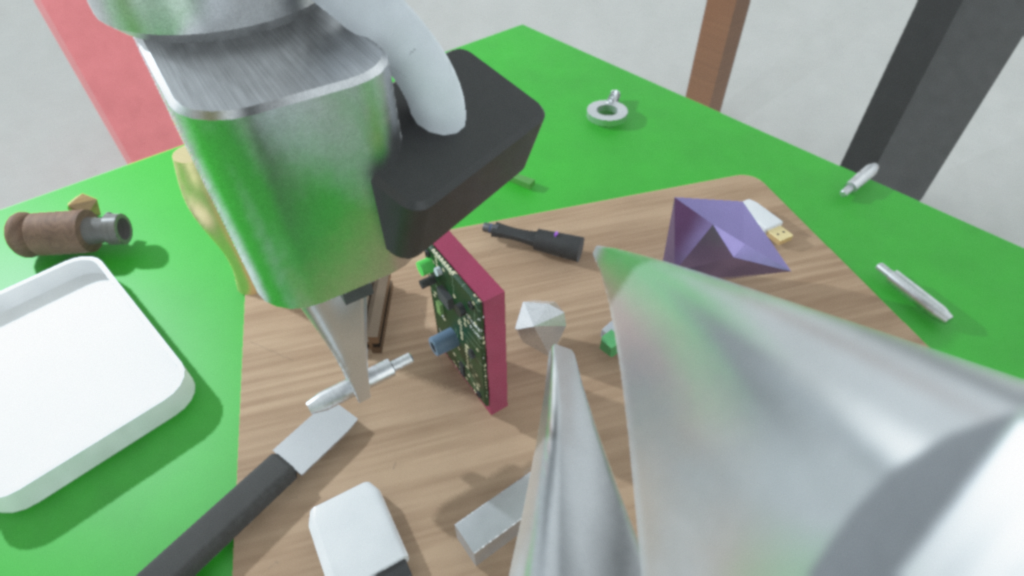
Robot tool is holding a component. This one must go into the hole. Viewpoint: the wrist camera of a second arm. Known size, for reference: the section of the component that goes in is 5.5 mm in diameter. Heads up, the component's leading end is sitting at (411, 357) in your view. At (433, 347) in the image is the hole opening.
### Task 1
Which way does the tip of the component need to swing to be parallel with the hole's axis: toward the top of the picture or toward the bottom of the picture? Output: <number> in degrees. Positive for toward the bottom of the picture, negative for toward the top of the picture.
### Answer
0

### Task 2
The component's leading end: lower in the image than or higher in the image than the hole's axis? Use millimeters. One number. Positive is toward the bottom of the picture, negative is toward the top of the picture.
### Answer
-0.2

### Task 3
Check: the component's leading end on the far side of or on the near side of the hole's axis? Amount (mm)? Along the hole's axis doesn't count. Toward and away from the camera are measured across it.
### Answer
0.0 mm

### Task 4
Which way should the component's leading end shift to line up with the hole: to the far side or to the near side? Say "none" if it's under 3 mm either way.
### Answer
none

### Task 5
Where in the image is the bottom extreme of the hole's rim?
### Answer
(435, 352)

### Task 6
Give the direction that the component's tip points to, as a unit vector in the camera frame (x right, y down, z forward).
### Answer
[0.83, -0.41, 0.37]

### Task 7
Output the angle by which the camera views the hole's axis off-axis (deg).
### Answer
77°

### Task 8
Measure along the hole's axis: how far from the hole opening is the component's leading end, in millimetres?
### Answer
11.8 mm

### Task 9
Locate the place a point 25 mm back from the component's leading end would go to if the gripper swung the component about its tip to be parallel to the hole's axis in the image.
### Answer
(364, 380)

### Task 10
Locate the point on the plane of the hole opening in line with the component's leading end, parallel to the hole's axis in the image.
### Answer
(433, 346)

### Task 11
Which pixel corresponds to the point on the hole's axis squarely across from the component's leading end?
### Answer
(411, 357)
